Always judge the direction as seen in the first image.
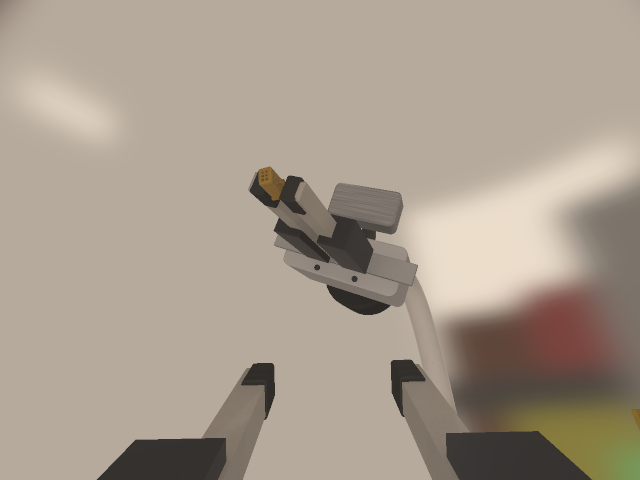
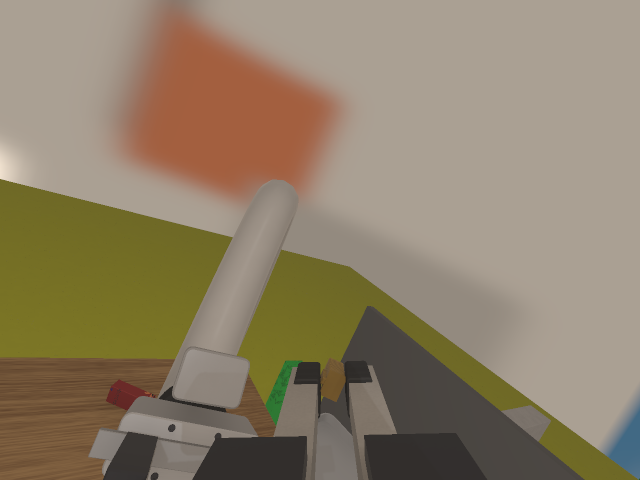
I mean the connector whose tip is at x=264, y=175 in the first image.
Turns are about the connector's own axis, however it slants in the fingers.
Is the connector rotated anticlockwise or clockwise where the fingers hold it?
anticlockwise
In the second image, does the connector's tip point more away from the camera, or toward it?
away
